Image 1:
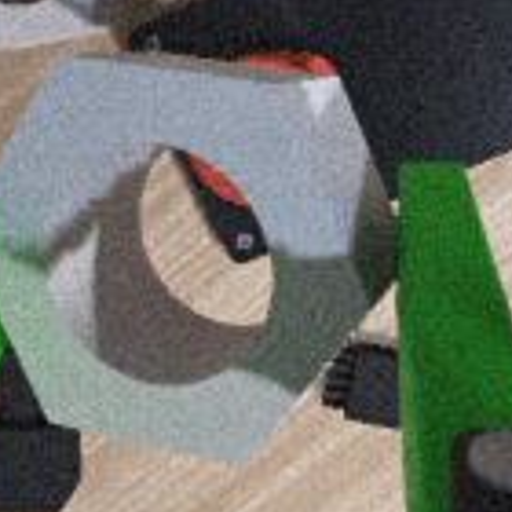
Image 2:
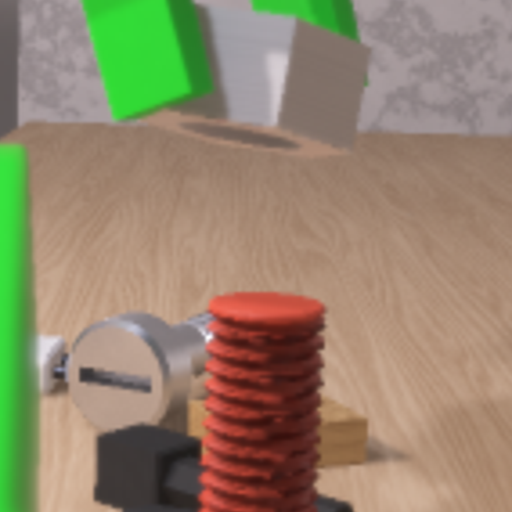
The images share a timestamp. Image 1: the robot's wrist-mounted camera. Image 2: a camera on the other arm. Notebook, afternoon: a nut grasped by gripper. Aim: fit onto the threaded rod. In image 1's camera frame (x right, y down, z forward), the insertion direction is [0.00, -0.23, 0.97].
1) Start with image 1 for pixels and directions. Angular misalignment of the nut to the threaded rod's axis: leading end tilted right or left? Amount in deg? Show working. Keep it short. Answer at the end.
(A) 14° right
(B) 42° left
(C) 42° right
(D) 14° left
Leading end at [233, 226]
20 mm back along its center line: [155, 266]
If it were straight, that would be at [204, 267]
The difference has a component of 49.7 px left
At about 10.18 px/mm, that's 49.7 / 10.18 = 4.9 mm
Its back end leans asin(4.9 / 20) = 14° that way, so its leading end points right
Answer: A

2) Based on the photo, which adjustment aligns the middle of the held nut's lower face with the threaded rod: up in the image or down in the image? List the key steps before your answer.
Leading end at [233, 226], threaded rod at [258, 133]
Gap along the axis ≈ 31.9 mm
Pushed straight on, it lands at [263, 185]
Its miss has a component of 51.2 px down in the image
Scale that way ≈ 6.5 px/mm
Offset = 51.2 / 6.5 = 7.9 mm
Answer: Up
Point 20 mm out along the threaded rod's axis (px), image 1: [240, 149]
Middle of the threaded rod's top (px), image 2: [267, 302]
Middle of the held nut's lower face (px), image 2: [239, 135]
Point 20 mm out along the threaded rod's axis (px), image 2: [271, 200]
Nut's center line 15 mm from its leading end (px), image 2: [254, 59]
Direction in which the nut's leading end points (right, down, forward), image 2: [-0.18, 0.98, 0.01]
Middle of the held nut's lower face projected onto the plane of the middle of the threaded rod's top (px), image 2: [233, 297]

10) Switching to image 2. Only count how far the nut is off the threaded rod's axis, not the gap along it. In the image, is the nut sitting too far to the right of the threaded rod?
No

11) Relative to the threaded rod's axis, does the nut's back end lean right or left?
Right
